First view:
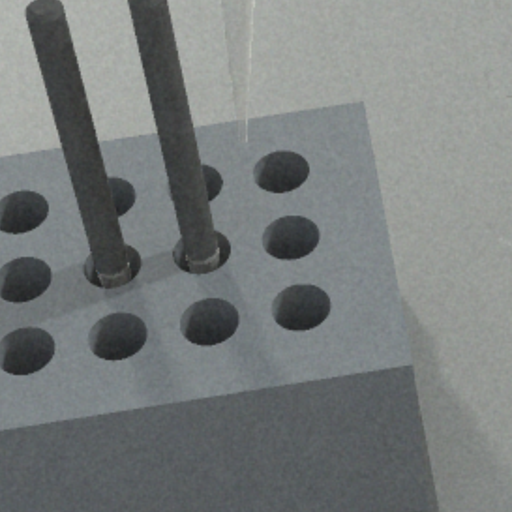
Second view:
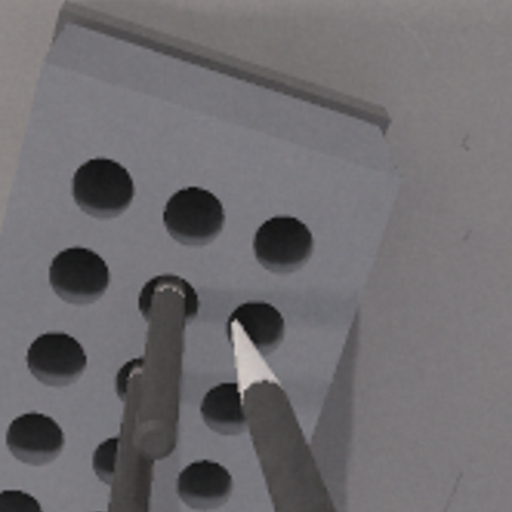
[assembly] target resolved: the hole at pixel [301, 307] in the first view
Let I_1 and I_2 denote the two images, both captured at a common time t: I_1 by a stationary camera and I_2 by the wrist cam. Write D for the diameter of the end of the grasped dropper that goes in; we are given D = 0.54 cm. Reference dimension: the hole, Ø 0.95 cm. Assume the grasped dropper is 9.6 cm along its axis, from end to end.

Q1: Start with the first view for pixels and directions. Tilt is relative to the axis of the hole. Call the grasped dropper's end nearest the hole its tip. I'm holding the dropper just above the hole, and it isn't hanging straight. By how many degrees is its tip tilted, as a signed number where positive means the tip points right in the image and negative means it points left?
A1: -5°

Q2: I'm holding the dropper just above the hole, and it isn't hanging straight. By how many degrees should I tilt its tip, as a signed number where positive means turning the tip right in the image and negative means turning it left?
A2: 5°

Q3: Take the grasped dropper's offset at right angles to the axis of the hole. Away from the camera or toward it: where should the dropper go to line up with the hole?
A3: Toward it

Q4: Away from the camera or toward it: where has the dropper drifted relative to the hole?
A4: Away from it

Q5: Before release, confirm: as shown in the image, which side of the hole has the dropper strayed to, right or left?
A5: Left

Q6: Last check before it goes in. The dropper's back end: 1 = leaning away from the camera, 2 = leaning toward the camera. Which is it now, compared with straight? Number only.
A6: 2
